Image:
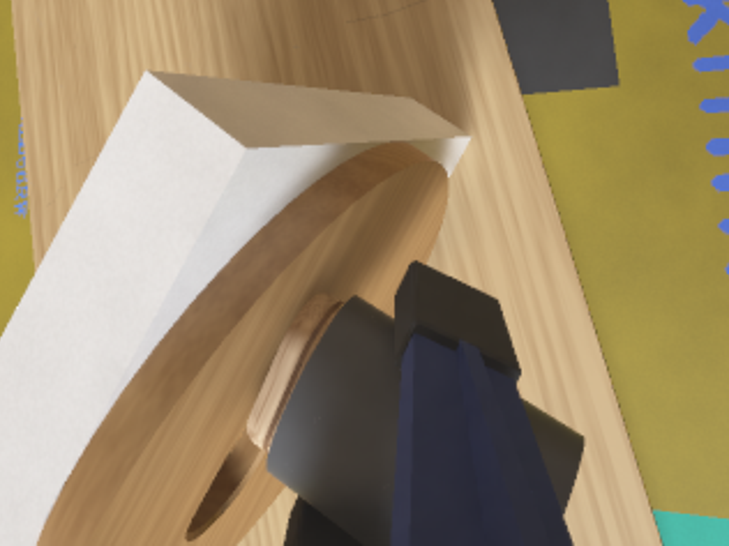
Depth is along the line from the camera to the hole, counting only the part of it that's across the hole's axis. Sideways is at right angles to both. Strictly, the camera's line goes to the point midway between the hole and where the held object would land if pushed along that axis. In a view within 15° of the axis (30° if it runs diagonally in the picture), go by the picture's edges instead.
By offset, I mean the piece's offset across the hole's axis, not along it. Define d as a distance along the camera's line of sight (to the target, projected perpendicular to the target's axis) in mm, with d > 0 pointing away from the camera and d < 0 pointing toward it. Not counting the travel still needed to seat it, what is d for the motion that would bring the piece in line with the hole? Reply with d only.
27.7

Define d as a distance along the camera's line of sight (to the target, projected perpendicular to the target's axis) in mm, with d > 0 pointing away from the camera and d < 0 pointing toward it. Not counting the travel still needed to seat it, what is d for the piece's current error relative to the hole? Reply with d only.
-27.7

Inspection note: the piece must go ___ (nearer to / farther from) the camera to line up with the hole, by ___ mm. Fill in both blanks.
Farther from, 27.7 mm

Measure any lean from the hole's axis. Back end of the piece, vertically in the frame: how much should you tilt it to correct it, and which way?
7.4°, down

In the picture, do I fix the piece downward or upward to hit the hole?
Fix it downward in the picture.

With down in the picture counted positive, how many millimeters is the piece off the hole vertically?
-17.5 mm

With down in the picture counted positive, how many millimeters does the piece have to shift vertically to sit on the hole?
17.5 mm
